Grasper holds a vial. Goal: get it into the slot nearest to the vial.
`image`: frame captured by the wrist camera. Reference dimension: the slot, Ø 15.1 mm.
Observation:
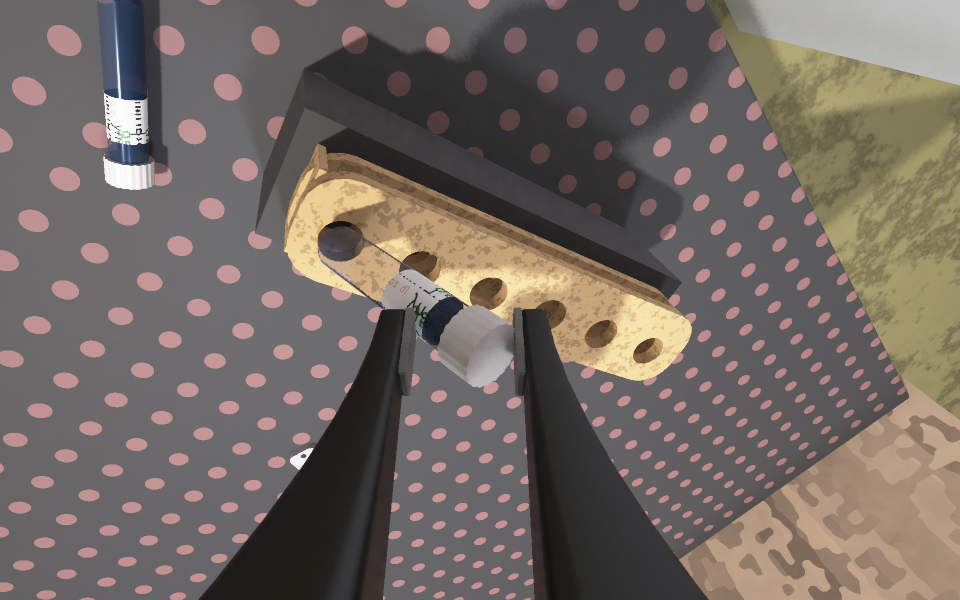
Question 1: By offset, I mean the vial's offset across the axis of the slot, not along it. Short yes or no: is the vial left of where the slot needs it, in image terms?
Yes
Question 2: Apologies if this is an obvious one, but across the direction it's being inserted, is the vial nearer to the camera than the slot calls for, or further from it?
nearer
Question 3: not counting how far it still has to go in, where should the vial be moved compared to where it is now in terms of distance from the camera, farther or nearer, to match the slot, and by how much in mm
farther, 2 mm
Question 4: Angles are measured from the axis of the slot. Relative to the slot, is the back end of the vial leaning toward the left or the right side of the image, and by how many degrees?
Toward the right side, 28 degrees
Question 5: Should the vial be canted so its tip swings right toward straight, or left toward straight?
Right
